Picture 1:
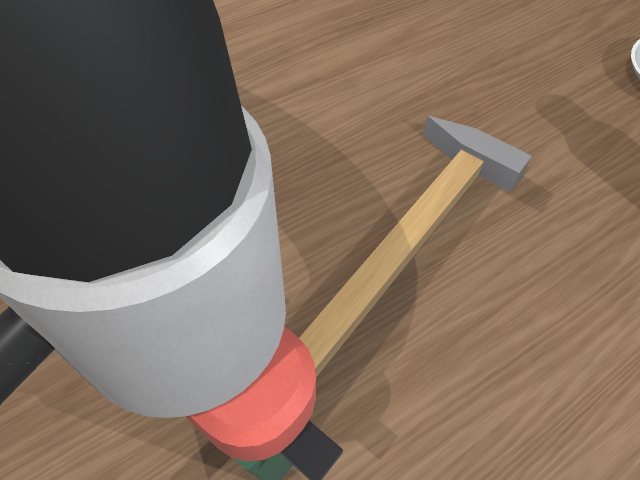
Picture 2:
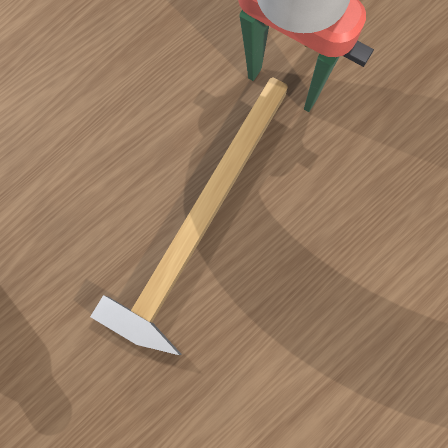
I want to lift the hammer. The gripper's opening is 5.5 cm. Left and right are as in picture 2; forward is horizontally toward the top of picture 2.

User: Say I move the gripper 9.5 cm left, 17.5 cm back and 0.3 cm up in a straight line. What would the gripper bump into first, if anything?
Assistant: Nothing
